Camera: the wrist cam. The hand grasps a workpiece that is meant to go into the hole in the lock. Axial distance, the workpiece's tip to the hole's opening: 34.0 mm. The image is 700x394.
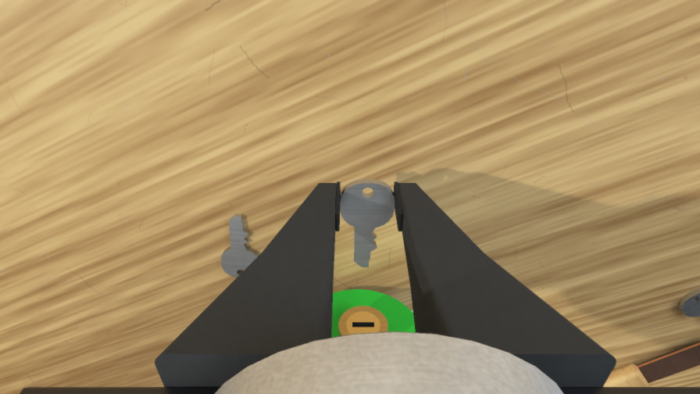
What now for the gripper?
It's lined up and straight, so push it straight in.
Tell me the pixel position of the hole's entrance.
[363, 324]
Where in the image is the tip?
[365, 265]
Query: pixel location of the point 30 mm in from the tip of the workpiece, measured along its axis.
[367, 200]
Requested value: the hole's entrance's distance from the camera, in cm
18.6 cm
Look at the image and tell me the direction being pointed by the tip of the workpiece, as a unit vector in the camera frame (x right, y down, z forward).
[-0.01, 0.84, 0.54]
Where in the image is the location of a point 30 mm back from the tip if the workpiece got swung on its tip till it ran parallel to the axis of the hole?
[367, 200]
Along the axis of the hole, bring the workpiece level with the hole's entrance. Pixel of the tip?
[363, 324]
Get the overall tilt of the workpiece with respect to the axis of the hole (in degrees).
0°
